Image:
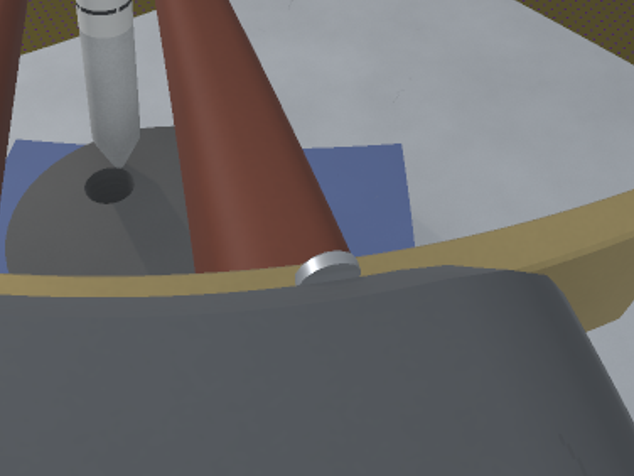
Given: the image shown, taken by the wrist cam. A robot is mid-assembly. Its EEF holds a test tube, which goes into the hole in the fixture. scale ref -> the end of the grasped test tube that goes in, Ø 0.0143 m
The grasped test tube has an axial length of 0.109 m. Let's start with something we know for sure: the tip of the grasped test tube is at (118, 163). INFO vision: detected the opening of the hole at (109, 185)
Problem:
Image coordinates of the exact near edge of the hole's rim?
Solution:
(112, 203)
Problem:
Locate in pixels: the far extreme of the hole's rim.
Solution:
(106, 168)
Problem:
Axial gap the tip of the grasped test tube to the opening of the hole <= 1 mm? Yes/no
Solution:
yes
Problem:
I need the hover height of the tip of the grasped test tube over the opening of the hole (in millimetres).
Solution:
0.3 mm
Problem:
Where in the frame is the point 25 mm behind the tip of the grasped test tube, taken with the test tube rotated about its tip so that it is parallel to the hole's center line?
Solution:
(107, 104)
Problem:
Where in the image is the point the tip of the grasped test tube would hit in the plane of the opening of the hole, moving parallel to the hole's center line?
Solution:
(119, 164)
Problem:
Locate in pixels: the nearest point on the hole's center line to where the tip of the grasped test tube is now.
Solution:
(109, 184)
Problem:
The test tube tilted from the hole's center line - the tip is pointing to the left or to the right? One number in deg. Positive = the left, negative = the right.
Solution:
+3.9
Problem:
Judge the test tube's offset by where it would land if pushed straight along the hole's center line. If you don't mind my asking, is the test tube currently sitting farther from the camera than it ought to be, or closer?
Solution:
farther
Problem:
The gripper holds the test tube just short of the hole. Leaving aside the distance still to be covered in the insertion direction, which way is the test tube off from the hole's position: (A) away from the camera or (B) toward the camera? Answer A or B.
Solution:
A
